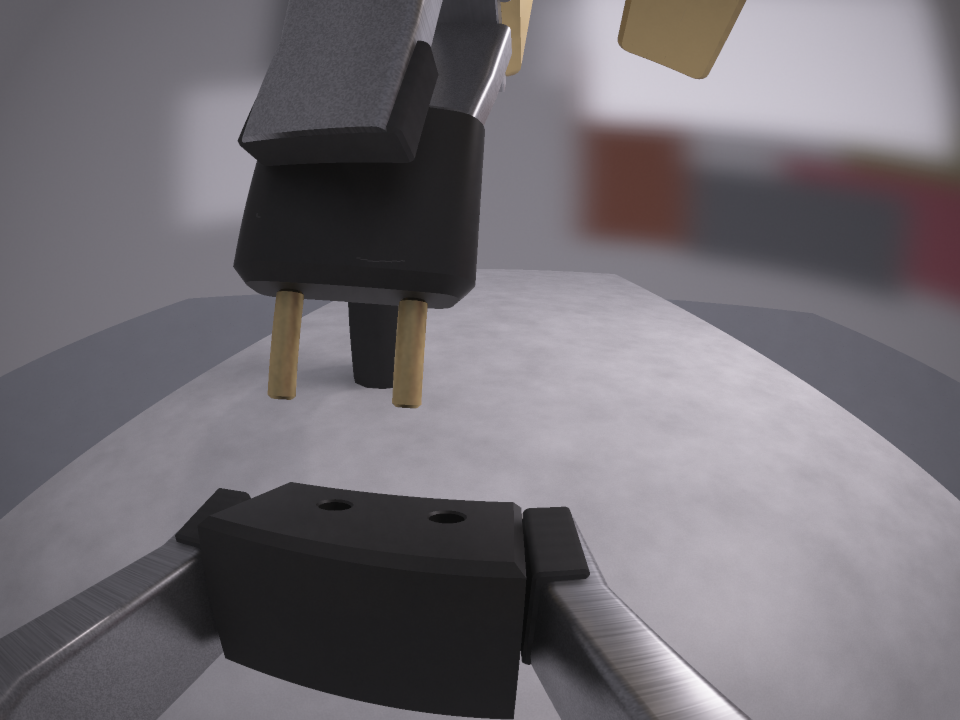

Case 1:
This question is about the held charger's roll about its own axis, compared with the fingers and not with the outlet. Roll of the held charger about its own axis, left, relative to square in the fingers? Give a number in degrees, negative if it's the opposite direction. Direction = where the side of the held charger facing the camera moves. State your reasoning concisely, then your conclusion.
Across its leading end, its midline runs from x=268, y=397 to x=420, y=408
Square in the fingers, that would run from x=278, y=396 to x=418, y=409
So it's rolled about 19° right
Answer: -19

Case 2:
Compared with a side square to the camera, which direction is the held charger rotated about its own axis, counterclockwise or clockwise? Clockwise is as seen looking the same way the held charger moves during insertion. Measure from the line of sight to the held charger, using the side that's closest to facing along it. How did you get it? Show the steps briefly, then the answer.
Across its leading end, its midline runs from x=268, y=397 to x=420, y=408
Square to the camera, that would run from x=266, y=398 to x=419, y=407
So it's rolled about 6° clockwise
Answer: clockwise

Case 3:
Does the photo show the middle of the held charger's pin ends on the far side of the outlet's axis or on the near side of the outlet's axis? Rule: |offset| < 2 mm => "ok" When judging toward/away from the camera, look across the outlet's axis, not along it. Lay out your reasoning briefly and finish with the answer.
Leading end at x=343, y=403, outlet at x=388, y=511
Gap along the axis ≈ 17.5 mm
Pushed straight in, it lands at x=344, y=516
Its miss has a component of 5.8 px to the near side
Scale that way ≈ 2.04 px/mm
Offset = 5.8 / 2.04 = 2.8 mm
Answer: near side

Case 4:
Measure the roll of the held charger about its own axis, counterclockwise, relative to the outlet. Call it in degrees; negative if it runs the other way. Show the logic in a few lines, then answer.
Across its leading end, its midline runs from x=268, y=397 to x=420, y=408
Matched to the outlet, that would run from x=278, y=396 to x=418, y=409
So it's rolled about 18° counterclockwise
Answer: 18

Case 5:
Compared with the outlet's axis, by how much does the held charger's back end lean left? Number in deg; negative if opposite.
-2

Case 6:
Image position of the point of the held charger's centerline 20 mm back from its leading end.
x=354, y=270

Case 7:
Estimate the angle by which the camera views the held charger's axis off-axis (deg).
86

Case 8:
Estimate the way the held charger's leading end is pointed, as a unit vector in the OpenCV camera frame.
[-0.06, 1.00, -0.06]

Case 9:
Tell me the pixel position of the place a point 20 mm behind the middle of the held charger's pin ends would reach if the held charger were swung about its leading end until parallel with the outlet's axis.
x=350, y=270
